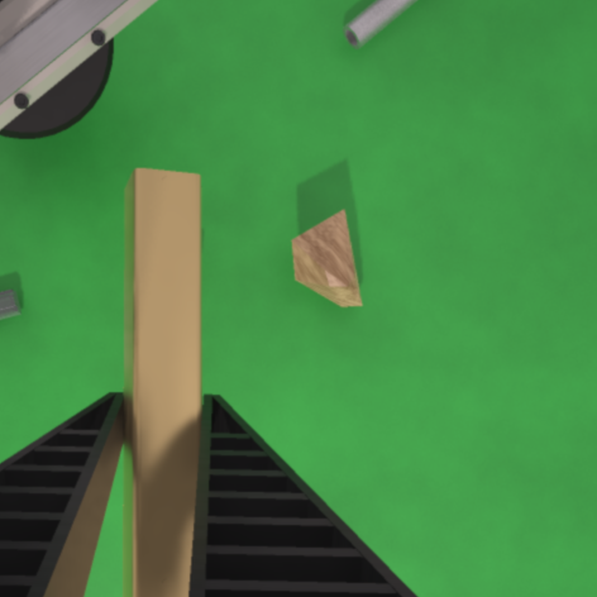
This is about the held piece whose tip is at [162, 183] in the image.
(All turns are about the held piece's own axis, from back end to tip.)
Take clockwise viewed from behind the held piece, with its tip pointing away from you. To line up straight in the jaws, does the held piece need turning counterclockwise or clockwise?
counterclockwise
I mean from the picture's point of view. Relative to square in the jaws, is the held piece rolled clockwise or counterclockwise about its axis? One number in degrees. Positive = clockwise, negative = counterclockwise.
15.8
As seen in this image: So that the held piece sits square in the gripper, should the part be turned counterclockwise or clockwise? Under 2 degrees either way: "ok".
counterclockwise
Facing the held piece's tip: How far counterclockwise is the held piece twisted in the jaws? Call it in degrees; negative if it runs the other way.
15.8
